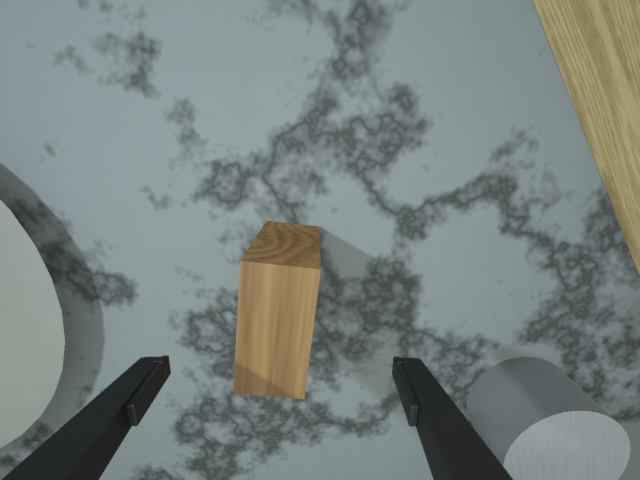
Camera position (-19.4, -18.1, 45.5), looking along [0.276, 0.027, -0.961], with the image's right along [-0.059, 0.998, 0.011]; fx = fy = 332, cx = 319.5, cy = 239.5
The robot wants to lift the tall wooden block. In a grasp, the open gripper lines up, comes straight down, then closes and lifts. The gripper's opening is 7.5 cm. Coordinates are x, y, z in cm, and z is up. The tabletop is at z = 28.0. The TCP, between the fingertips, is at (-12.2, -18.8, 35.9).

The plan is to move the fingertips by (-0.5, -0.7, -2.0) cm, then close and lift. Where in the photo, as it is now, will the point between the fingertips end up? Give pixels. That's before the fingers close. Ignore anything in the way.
(269, 320)

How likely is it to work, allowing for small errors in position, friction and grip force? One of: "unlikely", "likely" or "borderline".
likely
